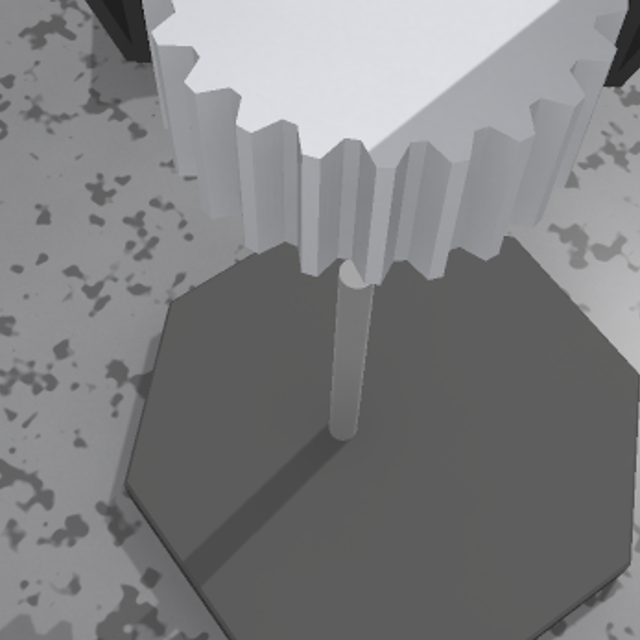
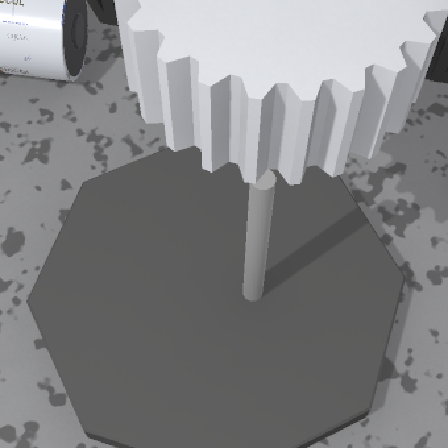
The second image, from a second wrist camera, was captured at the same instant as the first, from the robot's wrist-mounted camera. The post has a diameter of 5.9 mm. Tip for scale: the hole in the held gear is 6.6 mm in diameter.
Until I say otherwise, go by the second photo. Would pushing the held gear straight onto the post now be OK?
Yes. It's lined up and straight, so push it straight on.
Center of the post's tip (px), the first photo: (357, 272)
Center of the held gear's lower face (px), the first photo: (372, 105)
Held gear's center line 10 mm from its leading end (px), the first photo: (378, 47)
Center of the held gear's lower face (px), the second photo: (274, 59)
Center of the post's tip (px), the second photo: (263, 178)
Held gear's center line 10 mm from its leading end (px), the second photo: (277, 17)
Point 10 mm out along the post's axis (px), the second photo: (265, 153)
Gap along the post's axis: 39.6 mm
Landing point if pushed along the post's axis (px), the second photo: (262, 179)
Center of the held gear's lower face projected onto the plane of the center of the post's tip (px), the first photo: (357, 271)

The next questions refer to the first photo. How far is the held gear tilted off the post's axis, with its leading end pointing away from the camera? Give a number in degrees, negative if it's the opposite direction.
0
